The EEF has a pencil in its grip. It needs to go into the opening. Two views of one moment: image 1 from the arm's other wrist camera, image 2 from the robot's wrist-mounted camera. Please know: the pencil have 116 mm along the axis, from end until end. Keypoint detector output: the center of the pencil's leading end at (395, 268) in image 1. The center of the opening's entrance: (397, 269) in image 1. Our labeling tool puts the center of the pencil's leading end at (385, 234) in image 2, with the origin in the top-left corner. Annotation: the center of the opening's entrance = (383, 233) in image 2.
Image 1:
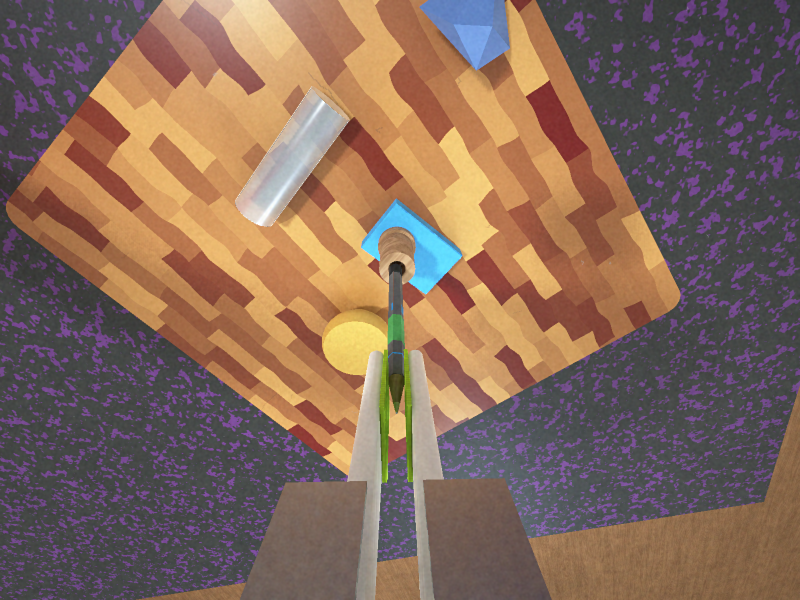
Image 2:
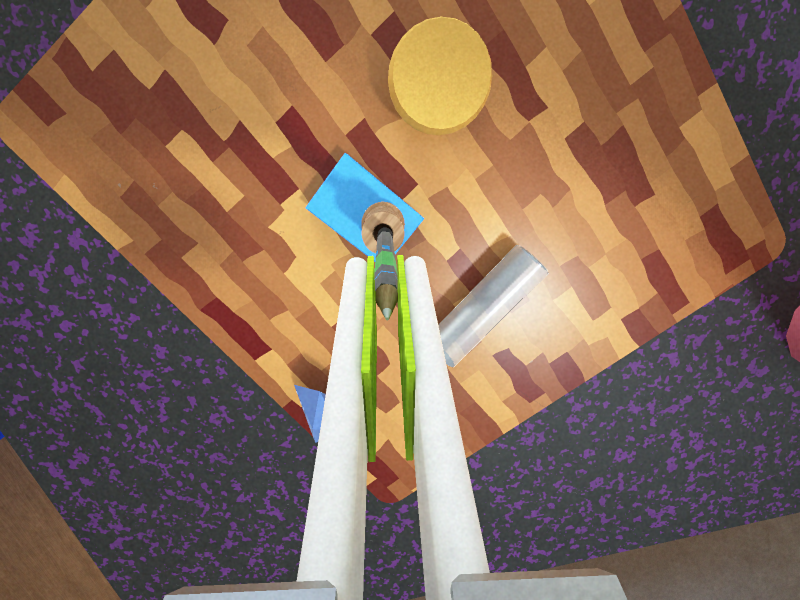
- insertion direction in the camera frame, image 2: [-0.03, -0.31, 0.95]
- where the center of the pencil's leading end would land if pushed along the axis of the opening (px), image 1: (395, 268)
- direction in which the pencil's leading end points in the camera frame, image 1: [-0.01, -0.48, 0.88]
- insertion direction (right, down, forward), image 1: [-0.01, -0.48, 0.88]
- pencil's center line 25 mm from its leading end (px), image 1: (395, 287)
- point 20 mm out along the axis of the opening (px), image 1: (397, 284)
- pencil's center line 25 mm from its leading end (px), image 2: (385, 243)
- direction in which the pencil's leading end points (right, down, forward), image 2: [-0.03, -0.31, 0.95]
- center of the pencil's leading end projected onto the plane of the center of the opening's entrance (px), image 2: (385, 234)
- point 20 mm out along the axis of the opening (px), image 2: (383, 240)
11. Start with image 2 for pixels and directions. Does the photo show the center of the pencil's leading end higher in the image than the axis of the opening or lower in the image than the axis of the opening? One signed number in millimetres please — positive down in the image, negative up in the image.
0
